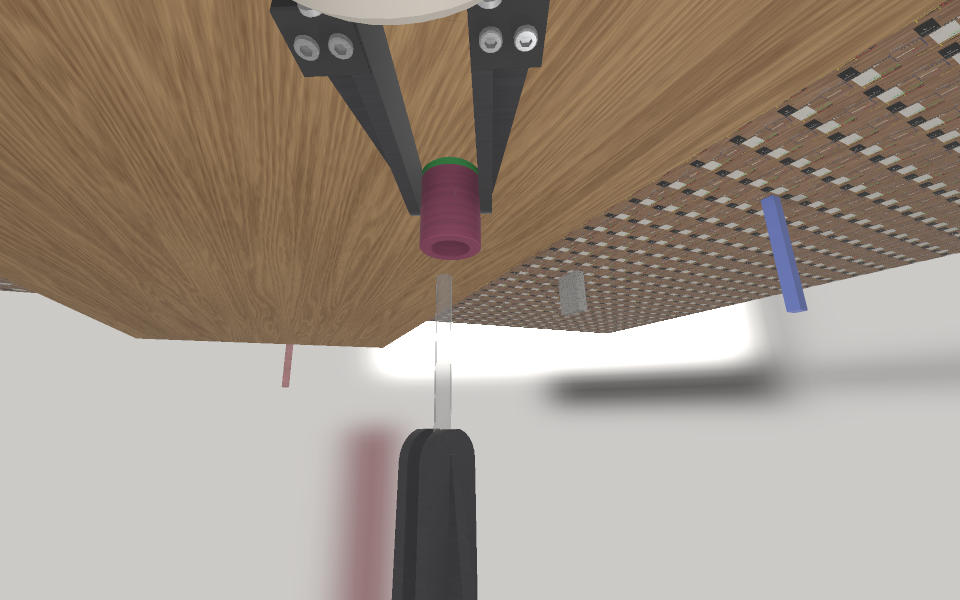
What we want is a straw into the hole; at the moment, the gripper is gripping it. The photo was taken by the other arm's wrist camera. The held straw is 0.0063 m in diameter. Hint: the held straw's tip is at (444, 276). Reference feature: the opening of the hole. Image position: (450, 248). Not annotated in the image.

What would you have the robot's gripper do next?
It's lined up and straight, so slide it straight in.
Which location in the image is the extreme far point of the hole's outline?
(450, 256)
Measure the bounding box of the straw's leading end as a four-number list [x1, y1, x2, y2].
[436, 273, 452, 279]
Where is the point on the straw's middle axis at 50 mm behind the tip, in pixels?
(442, 405)
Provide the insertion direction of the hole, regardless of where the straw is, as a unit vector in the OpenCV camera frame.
[-0.01, -0.96, 0.28]
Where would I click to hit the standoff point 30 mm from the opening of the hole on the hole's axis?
(449, 321)
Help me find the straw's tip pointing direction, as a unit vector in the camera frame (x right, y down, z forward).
[-0.02, -0.96, 0.28]
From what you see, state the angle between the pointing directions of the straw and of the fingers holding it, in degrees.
0°
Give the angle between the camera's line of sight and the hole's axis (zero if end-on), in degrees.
66°
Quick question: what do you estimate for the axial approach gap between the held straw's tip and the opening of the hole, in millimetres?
10.9 mm
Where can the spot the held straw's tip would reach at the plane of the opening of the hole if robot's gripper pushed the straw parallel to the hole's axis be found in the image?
(444, 251)
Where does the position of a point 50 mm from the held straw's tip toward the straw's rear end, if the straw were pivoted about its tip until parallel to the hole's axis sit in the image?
(442, 405)
